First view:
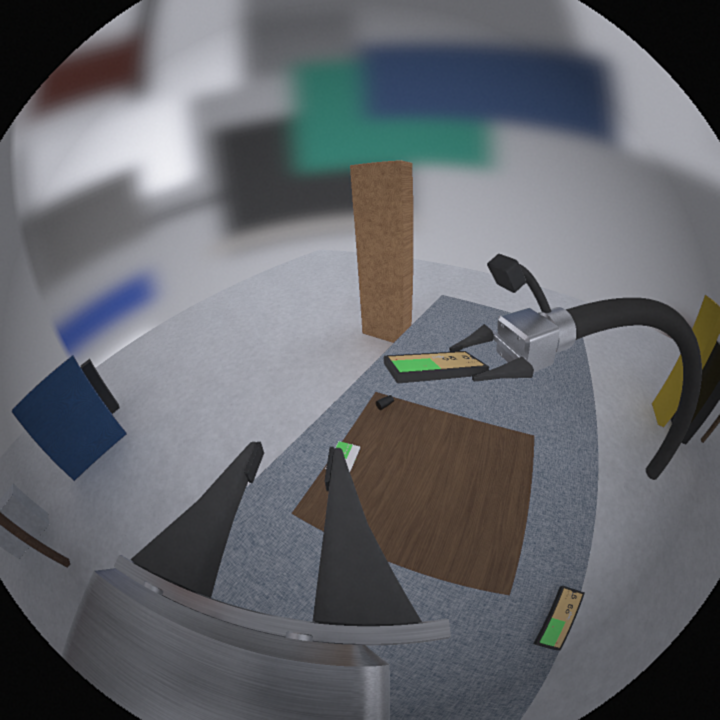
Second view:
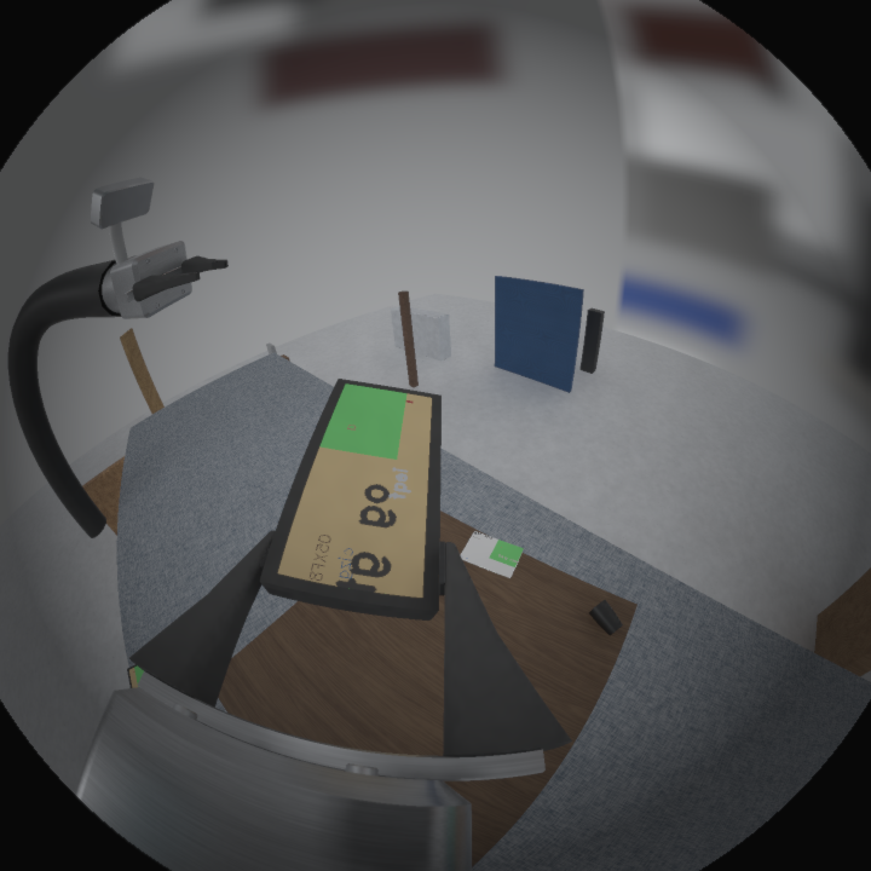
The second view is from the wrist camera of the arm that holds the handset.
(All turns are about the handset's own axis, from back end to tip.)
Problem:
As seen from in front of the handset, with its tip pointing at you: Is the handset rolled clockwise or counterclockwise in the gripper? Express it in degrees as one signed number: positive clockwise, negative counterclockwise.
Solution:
-11.7
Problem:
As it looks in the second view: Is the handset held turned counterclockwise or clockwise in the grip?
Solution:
clockwise
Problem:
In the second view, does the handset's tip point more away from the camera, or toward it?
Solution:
away
